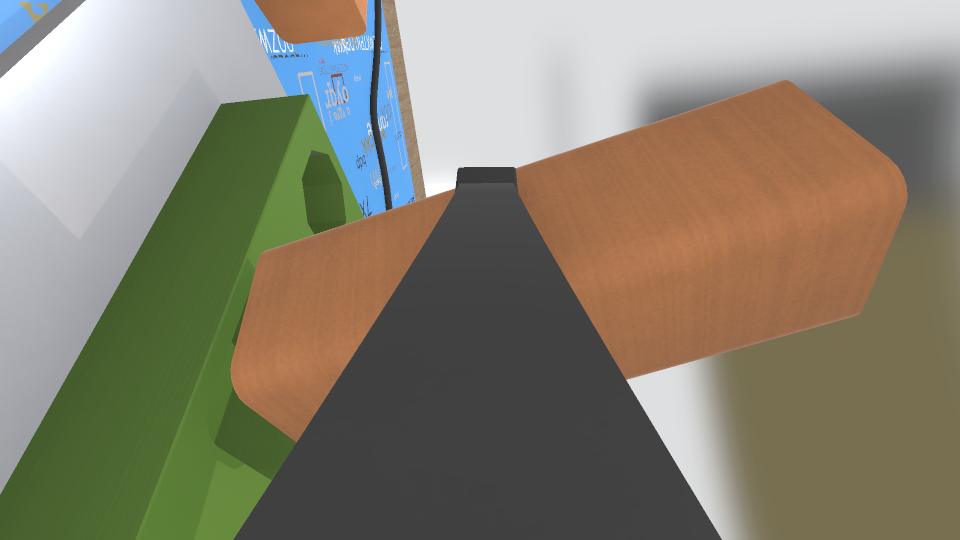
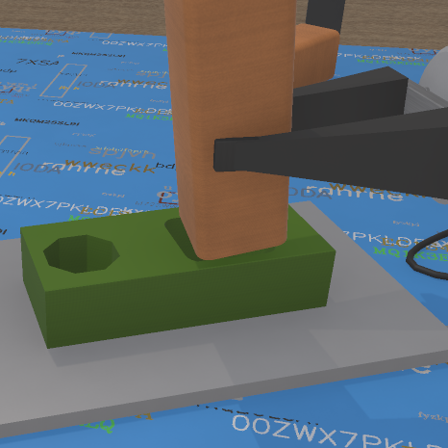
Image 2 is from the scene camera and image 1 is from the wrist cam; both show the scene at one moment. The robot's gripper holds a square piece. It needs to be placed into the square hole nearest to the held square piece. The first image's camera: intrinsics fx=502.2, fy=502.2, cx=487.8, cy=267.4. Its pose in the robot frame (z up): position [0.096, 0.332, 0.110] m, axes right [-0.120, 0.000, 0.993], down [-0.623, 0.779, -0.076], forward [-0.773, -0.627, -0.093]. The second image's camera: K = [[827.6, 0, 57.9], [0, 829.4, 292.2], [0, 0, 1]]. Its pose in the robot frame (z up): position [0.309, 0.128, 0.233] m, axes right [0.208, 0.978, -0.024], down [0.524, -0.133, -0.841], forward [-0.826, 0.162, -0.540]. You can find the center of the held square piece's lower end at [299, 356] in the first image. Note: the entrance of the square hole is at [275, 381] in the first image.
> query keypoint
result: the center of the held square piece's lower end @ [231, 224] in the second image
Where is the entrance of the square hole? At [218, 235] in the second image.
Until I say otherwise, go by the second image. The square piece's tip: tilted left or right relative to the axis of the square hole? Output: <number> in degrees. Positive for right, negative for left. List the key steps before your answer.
Tip at [231, 224]
50 mm back along its center line: [229, 132]
If it were straight, that would be at [241, 121]
The difference has a component of 10.8 px left
At about 2.4 px/mm, that's 10.8 / 2.4 = 4.5 mm
Its rear end leans asin(4.5 / 50) = 5° that way, so its tip points right
Answer: 5

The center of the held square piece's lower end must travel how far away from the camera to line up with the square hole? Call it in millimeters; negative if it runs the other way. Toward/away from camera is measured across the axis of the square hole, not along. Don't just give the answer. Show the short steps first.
The second image: tip at [231, 224], square hole at [218, 235]
The first image: tip at [299, 356], square hole at [275, 381]
Let g be the gap along the axis, d the offset away from the second image's camera, and s the offset to the right in the second image
s ≈ 5.4 mm
In the second image it looks 5.1 mm out along the axis: 0.88 g + 0.48 d = 5.1
In the first image it looks -5.8 mm across the axis (down is positive): 0.78 d + 0.62 s = -5.8
Solving: g = 12.2 mm, d = -11.7 mm
Answer: 11.7

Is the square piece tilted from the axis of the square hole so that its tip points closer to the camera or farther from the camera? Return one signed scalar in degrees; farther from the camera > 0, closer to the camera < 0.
12

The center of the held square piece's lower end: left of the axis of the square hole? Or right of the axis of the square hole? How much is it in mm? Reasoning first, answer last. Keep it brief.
Tip at [231, 224], square hole at [218, 235]
Gap along the axis ≈ 12.2 mm
Pushed straight in, it lands at [229, 247]
Its miss has a component of 11.6 px right
Scale that way ≈ 2.14 px/mm
Offset = 11.6 / 2.14 = 5.4 mm
Answer: 5.4 mm right

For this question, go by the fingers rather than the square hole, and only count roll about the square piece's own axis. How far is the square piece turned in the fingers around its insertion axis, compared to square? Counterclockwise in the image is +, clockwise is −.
6°

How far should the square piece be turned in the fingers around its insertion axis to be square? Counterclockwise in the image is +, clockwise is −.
-6°

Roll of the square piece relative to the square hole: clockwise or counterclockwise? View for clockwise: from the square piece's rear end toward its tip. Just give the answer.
clockwise
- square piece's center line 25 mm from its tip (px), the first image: [394, 326]
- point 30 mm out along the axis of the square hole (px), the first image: [385, 375]
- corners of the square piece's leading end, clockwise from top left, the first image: [263, 241], [344, 335], [334, 470], [224, 388]
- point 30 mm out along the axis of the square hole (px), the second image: [223, 177]
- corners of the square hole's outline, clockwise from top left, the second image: [160, 219], [243, 209], [281, 251], [191, 263]
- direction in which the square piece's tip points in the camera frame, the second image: [0.15, 0.72, 0.68]
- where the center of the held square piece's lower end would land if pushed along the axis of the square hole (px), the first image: [251, 359]
